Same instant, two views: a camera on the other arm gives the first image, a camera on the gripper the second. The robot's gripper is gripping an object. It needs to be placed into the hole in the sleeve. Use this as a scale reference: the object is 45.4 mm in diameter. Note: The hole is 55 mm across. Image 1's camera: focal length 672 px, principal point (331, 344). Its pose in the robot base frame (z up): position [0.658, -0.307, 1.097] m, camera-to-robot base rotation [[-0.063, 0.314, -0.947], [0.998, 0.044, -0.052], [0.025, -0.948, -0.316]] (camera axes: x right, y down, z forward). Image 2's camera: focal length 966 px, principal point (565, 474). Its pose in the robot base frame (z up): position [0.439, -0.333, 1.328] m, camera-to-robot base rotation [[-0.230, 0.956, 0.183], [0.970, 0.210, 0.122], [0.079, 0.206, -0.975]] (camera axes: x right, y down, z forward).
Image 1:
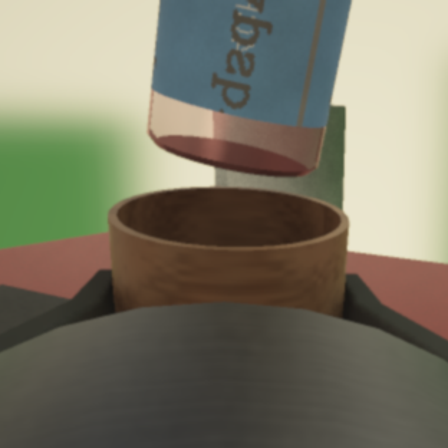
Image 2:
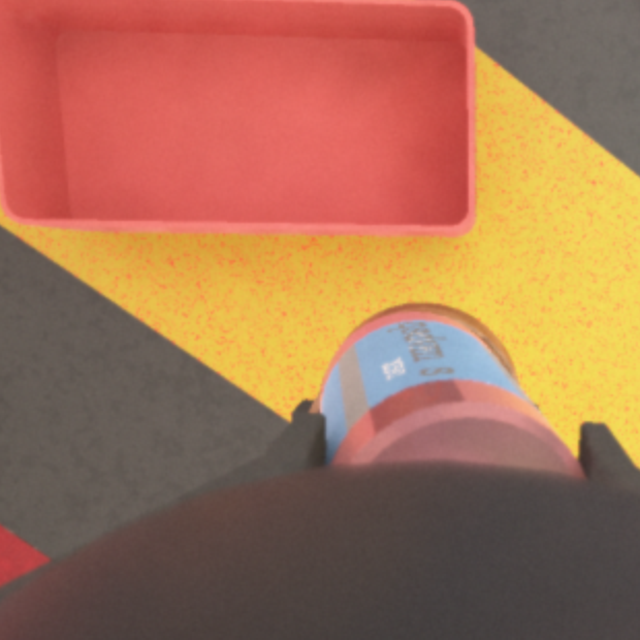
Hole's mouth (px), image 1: (231, 213)
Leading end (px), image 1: (233, 155)
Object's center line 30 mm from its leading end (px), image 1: (251, 34)
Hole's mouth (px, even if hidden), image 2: (415, 456)
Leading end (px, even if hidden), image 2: (413, 401)
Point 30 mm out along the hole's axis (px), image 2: (408, 496)
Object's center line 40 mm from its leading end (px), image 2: (433, 451)
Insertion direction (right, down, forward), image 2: [-0.10, -0.33, 0.94]
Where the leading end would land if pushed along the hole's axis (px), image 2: (416, 390)
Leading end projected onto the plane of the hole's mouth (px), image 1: (233, 196)
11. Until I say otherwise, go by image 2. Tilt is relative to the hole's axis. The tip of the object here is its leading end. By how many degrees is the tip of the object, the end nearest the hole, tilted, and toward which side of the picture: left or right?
9° to the left
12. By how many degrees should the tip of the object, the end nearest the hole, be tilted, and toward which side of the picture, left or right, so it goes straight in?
9° to the right
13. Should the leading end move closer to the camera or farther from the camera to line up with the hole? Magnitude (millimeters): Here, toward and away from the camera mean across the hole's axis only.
Farther, 17.8 mm
